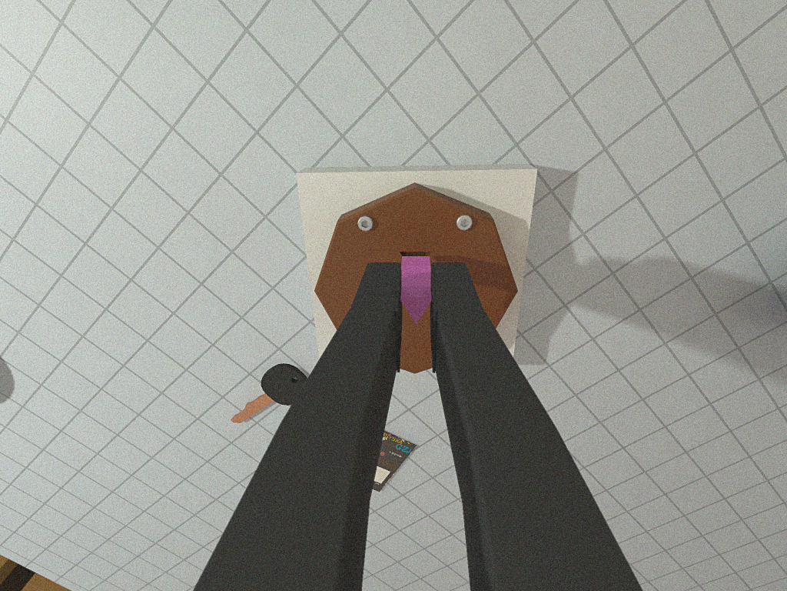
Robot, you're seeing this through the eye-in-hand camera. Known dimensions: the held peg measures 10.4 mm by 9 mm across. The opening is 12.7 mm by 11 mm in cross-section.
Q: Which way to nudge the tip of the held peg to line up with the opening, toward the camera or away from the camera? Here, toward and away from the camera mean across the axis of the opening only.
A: away
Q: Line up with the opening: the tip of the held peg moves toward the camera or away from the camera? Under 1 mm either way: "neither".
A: away
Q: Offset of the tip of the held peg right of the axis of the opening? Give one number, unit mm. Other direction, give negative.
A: 0
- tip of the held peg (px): [415, 263]
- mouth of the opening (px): [415, 260]
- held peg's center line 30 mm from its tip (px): [416, 298]
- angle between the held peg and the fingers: 6.8°
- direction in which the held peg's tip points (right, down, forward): [0.05, -0.44, 0.90]
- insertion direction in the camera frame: [0.05, -0.44, 0.90]
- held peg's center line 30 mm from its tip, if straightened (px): [415, 298]
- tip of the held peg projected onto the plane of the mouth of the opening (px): [415, 255]
